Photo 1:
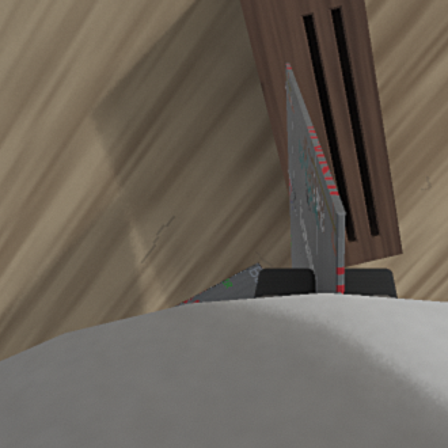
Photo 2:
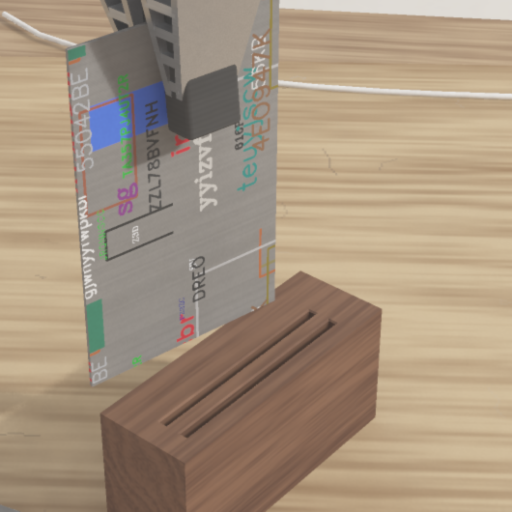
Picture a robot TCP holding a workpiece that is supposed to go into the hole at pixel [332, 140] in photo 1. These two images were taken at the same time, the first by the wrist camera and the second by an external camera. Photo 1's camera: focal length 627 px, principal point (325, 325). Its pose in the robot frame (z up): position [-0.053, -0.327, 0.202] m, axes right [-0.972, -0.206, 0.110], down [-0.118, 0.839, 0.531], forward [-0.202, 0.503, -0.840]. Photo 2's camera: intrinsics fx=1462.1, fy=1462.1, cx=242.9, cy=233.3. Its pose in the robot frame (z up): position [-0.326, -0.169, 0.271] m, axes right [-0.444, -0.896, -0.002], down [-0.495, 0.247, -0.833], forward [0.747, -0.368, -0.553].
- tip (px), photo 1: (290, 183)
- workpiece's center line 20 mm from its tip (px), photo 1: (297, 215)
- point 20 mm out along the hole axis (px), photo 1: (343, 166)
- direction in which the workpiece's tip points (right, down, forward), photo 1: [-0.12, -0.53, 0.84]
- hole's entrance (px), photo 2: (241, 364)
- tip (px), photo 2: (185, 341)
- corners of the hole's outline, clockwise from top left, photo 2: (160, 420), (308, 310), (314, 313), (167, 424)
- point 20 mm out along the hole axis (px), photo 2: (241, 296)
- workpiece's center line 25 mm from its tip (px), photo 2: (183, 255)
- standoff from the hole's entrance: 4.7 mm
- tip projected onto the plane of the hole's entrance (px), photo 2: (186, 357)
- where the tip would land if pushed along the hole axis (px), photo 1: (289, 176)
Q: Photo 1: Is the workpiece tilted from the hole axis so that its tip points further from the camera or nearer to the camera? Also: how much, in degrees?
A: 0 degrees
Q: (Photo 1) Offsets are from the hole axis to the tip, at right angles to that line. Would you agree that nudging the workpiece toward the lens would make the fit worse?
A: No
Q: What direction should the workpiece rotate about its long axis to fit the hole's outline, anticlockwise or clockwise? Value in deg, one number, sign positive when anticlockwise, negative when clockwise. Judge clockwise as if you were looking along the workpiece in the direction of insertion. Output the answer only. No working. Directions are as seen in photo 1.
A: 12
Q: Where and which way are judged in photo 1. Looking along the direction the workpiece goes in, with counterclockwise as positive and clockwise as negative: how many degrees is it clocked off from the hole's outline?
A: -12°
